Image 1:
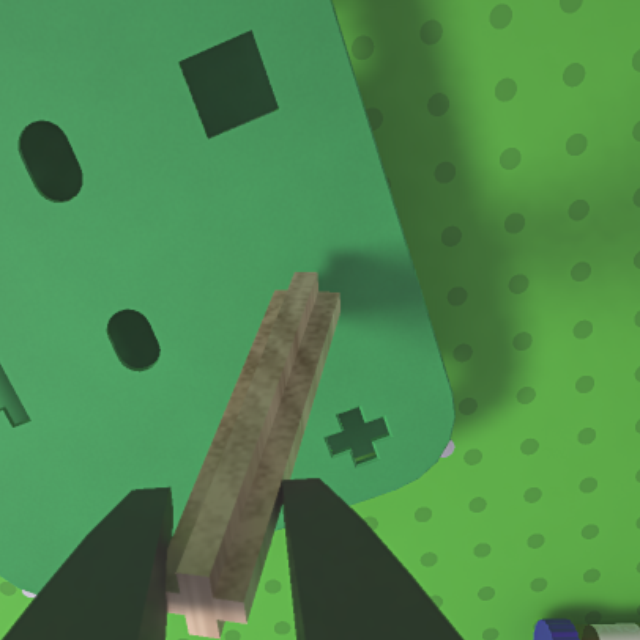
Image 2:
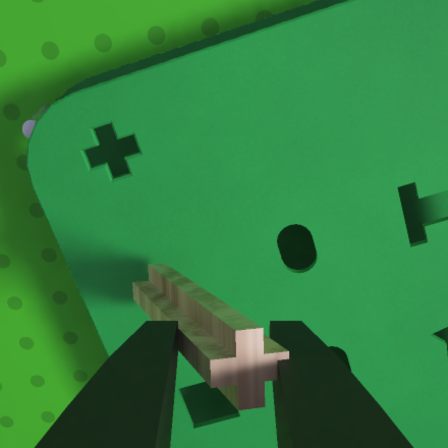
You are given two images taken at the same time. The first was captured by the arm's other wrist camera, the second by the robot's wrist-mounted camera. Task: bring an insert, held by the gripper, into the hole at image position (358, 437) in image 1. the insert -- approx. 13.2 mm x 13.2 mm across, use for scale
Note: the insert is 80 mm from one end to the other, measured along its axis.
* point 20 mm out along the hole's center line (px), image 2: (99, 174)

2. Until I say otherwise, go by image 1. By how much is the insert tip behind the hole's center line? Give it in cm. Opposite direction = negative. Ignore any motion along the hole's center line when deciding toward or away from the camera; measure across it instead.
-3.63
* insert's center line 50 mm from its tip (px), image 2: (204, 329)

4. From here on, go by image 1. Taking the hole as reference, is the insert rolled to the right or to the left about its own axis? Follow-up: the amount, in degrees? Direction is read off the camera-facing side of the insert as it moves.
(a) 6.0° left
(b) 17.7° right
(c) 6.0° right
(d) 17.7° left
b

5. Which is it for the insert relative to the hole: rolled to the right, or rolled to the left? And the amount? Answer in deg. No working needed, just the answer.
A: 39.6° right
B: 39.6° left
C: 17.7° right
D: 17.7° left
C
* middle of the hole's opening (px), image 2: (111, 152)

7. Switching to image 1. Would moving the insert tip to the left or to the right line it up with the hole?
right

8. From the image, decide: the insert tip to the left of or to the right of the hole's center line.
left
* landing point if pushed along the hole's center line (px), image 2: (160, 277)
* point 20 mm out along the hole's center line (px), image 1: (371, 477)
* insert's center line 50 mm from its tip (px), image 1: (249, 462)
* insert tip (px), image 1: (307, 301)
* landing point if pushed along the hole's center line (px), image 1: (304, 291)
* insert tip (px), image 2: (157, 288)

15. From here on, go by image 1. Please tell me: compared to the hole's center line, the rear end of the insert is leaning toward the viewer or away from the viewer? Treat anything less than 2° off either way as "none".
away

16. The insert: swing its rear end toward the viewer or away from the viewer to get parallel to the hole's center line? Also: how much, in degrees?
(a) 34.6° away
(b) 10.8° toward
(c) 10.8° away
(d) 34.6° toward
b
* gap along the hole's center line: 0.73 cm
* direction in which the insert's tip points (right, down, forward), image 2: [-0.27, -0.17, 0.95]

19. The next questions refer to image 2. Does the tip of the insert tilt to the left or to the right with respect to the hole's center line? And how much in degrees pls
left, 9.7°

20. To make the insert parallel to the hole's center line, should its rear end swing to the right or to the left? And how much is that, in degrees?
left, 9.7°

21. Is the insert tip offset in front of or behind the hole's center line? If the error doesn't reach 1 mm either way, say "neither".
behind

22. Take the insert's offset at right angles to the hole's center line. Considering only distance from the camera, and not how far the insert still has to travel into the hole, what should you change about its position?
Move it closer to the camera

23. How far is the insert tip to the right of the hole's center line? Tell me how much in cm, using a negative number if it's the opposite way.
2.20

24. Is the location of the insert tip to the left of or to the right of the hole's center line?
right
